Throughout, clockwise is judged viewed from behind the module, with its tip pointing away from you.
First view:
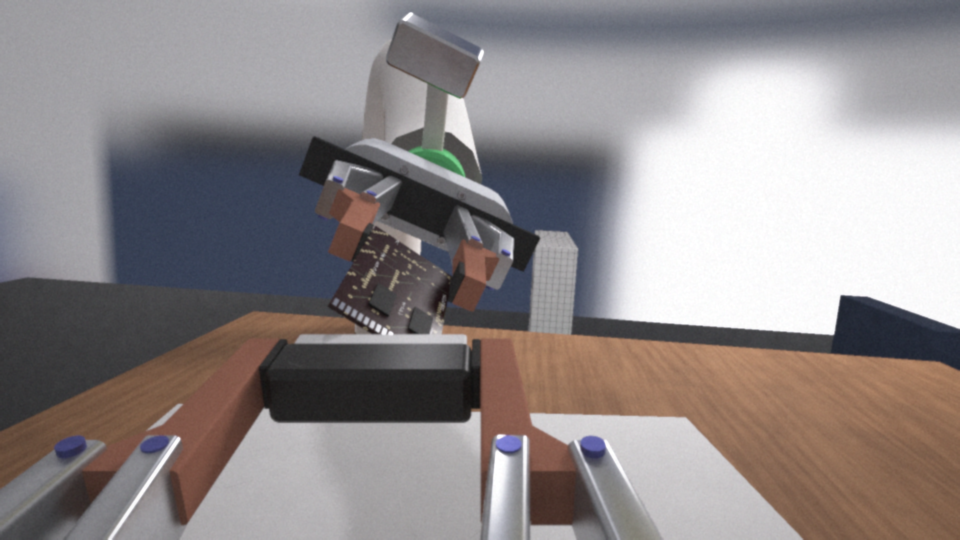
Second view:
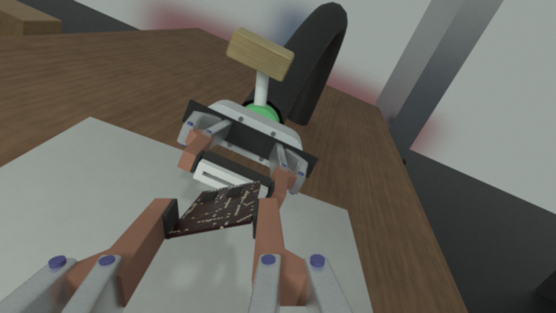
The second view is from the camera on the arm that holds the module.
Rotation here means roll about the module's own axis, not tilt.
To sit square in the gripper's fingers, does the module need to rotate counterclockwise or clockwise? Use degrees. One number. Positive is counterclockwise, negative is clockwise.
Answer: -11.1
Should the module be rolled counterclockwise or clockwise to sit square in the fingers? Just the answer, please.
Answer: clockwise
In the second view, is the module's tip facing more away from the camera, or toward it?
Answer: away
